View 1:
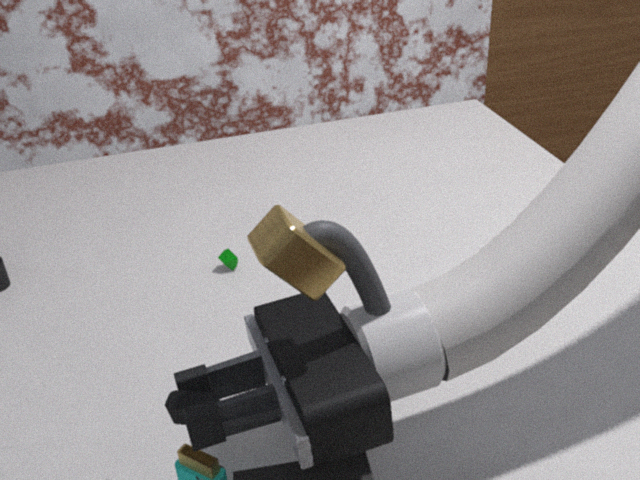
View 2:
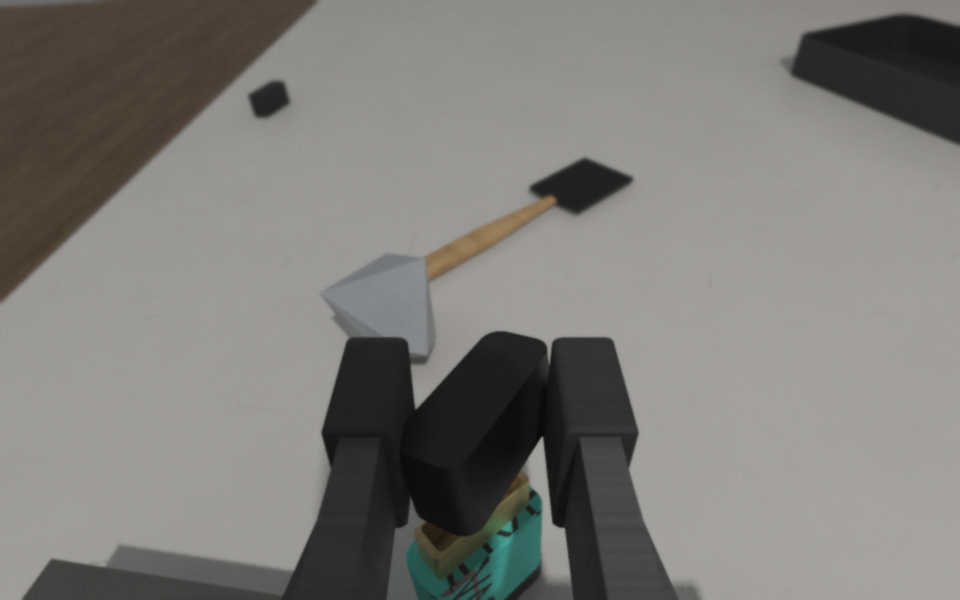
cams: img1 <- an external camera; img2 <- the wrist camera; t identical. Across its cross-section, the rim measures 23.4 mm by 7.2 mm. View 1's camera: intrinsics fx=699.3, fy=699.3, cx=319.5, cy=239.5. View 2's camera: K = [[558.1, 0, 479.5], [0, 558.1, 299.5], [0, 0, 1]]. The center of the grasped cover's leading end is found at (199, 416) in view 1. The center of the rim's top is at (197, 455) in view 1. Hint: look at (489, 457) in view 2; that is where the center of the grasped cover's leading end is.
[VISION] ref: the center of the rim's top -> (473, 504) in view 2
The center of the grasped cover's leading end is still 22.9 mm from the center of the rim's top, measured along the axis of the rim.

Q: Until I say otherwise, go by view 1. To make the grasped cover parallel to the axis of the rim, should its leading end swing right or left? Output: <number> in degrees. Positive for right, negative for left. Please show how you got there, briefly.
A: Leading end at (199, 416)
10 mm back along its center line: (193, 405)
If it were straight, that would be at (196, 402)
The difference has a component of 3.1 px left
At about 2.01 px/mm, that's 3.1 / 2.01 = 1.5 mm
Its top leans asin(1.5 / 10) = 9° that way, so its leading end points right
Final answer: -9
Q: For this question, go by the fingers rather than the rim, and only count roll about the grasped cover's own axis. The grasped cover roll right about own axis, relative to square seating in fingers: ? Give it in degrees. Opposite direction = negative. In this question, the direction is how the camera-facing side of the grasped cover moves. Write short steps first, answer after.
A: Across its leading end, its midline runs from (174, 415) to (223, 418)
Square in the fingers, that would run from (173, 427) to (224, 406)
So it's rolled about 32° left
Final answer: -32
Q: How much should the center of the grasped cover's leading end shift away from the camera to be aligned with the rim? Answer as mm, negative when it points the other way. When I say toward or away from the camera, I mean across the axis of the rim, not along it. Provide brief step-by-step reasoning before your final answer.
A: View 1: leading end at (199, 416), rim at (197, 455)
View 2: leading end at (489, 457), rim at (473, 504)
Let g be the gap along the axis, d the offset away from view 1's camera, and s the offset to the right in view 1
s ≈ 4.7 mm
In view 1 it looks 18.6 mm out along the axis: 0.68 g + 0.73 d - 0.01 s = 18.6
In view 2 it looks 3.4 mm across the axis (right is positive): 0.99 d - 0.16 s = 3.4
Solving: g = 22.9 mm, d = 4.2 mm
Final answer: -4.2
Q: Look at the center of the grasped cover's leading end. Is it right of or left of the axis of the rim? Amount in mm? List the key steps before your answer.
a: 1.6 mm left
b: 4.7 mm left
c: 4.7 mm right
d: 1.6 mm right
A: Leading end at (199, 416), rim at (197, 455)
Gap along the axis ≈ 22.9 mm
Pushed straight on, it lands at (205, 447)
Its miss has a component of 9.1 px right
Scale that way ≈ 1.93 px/mm
Offset = 9.1 / 1.93 = 4.7 mm
Final answer: c
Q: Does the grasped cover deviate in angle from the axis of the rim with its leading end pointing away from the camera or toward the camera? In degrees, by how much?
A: away, 6 degrees
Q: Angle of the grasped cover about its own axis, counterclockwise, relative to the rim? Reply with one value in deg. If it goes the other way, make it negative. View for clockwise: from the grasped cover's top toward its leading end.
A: +19
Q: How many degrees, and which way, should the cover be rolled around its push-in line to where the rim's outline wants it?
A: 19° clockwise.
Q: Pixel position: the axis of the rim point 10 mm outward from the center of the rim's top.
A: (194, 442)
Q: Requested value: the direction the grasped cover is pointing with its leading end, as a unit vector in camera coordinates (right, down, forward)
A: [0.17, 0.76, 0.63]
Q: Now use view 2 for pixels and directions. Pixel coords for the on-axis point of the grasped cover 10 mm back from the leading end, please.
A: (479, 409)
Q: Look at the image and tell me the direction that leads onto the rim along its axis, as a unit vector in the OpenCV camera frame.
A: [0.06, 0.75, 0.66]
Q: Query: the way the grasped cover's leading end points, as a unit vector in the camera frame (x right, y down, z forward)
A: [0.15, 0.84, 0.53]
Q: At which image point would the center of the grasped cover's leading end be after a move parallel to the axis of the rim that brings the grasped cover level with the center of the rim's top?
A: (495, 528)
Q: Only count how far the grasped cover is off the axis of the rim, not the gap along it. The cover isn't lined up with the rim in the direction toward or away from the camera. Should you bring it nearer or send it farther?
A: Farther
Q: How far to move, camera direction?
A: 5.2 mm away from the camera.
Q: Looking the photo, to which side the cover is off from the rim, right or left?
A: Right
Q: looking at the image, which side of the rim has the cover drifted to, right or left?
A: right
